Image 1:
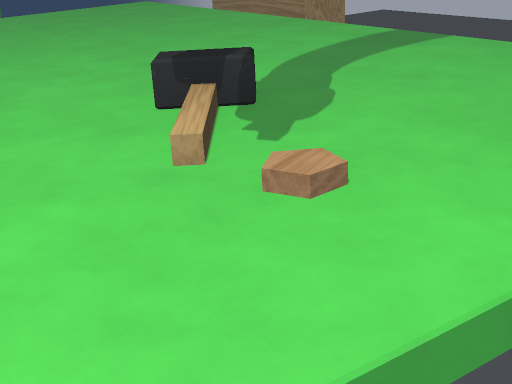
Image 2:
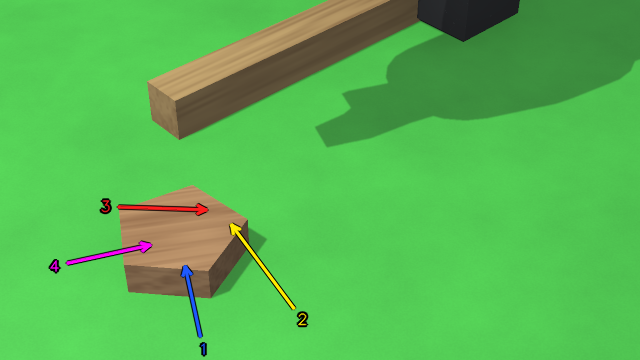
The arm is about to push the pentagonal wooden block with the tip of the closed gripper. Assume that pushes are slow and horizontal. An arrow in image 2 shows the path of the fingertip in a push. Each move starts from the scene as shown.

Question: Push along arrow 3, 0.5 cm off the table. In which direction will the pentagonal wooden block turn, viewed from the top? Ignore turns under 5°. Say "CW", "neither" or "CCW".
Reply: CW

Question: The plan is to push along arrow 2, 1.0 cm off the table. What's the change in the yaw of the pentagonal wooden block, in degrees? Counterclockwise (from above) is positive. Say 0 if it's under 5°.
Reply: 33
